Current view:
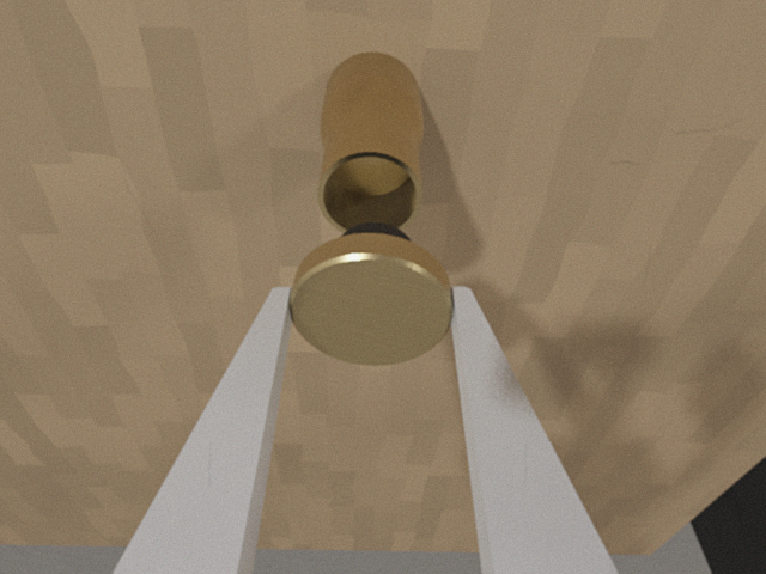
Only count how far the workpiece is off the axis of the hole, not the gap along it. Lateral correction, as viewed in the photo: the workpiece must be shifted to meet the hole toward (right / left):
Left
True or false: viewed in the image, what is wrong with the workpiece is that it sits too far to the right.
True
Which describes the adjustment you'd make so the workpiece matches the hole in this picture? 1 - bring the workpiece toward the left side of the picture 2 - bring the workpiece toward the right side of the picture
1
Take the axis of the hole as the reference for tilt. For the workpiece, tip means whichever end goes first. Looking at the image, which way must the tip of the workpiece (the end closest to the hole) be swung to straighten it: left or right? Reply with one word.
left
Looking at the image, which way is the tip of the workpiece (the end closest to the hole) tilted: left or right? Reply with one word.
right
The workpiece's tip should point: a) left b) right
a
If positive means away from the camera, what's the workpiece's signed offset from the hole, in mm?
+1.2 mm
